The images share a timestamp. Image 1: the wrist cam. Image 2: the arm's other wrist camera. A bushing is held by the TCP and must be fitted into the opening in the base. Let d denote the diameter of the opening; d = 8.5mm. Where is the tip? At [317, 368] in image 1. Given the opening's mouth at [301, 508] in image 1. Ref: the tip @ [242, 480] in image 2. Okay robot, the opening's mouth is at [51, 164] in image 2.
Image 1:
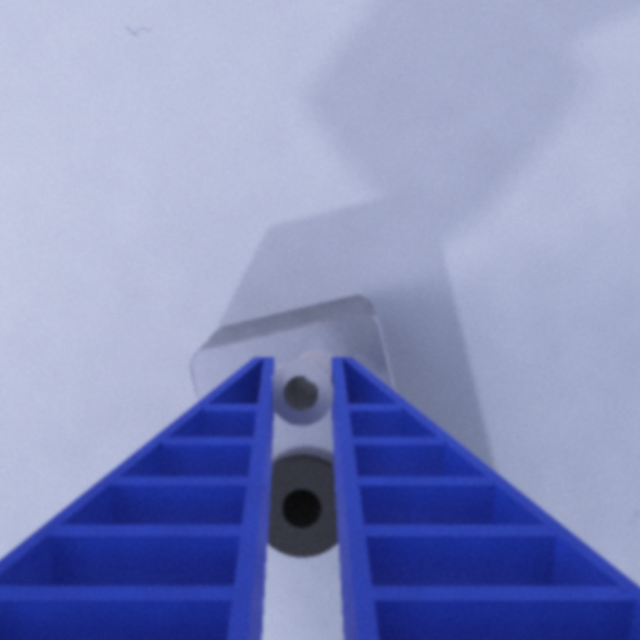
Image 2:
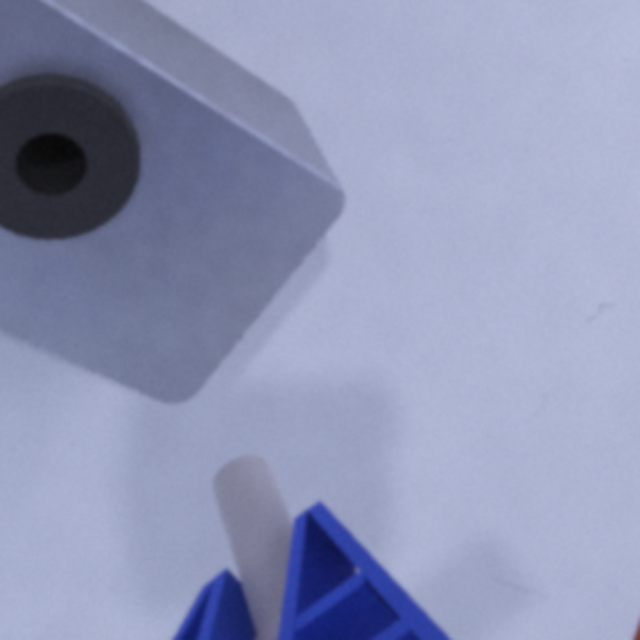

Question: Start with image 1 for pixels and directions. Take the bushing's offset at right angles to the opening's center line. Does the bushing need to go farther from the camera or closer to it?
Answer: Farther from the camera, by 36 mm.
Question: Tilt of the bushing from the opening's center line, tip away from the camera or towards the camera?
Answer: away
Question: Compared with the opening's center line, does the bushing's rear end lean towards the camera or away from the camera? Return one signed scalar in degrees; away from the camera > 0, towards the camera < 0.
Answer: -3
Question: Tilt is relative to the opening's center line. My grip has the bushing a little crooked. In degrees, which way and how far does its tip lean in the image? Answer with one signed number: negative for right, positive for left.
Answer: -5°
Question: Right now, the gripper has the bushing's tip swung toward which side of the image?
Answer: Right
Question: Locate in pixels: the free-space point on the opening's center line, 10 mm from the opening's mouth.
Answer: [299, 527]
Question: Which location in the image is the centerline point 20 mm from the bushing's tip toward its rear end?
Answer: [304, 387]
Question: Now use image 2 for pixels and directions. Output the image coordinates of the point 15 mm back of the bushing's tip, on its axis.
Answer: [277, 579]
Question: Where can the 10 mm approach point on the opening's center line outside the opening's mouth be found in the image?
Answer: [49, 200]
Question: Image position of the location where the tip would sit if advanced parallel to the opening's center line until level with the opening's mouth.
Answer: [213, 346]
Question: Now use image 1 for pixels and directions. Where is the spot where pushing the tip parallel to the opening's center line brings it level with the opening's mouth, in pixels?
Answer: [319, 343]
